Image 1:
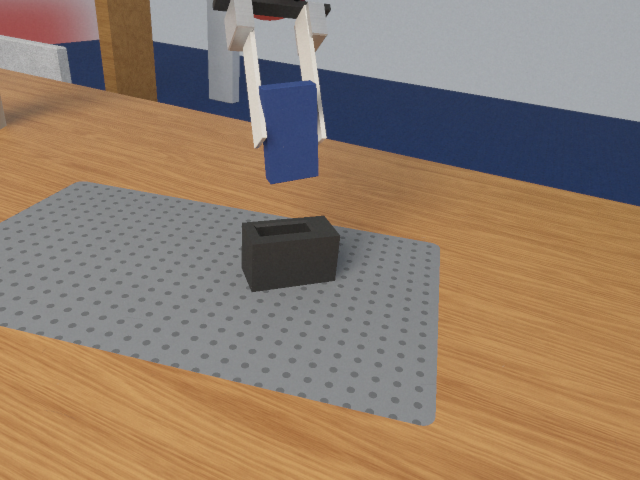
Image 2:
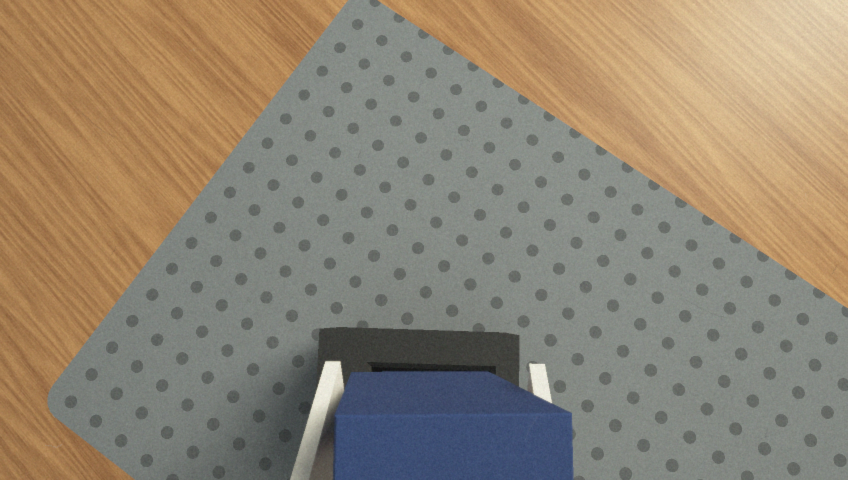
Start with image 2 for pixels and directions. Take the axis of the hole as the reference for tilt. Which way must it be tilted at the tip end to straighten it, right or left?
right
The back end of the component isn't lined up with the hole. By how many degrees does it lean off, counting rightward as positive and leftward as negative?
+6°
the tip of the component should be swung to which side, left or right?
right
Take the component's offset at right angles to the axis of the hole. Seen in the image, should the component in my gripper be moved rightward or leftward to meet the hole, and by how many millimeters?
Rightward, 2.4 mm
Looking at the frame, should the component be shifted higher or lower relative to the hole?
Lower
